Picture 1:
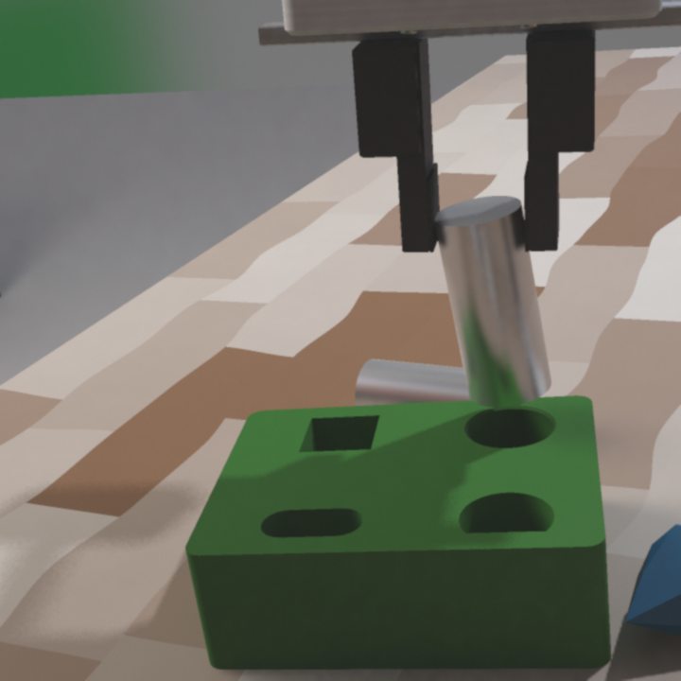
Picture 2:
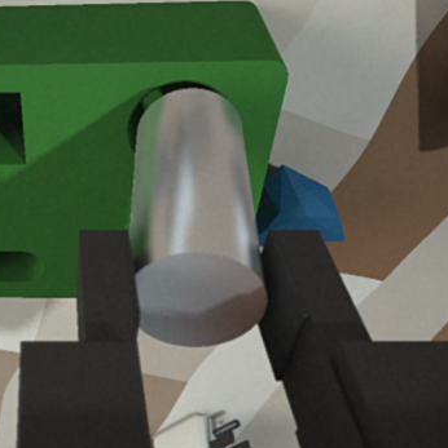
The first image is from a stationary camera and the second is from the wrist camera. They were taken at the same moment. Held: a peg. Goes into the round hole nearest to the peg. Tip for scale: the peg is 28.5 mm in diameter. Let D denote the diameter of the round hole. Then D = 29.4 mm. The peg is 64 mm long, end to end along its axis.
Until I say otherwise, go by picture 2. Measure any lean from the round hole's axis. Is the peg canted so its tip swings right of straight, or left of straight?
Right
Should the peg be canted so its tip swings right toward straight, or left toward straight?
Left
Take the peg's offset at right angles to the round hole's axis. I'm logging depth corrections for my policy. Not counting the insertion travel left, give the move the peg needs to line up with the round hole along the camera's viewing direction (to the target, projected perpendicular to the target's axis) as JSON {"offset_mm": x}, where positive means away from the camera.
{"offset_mm": 5}
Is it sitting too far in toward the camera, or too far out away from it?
Too far in toward the camera
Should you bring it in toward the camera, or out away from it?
Out away from it
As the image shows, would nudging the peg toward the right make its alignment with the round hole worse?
Yes
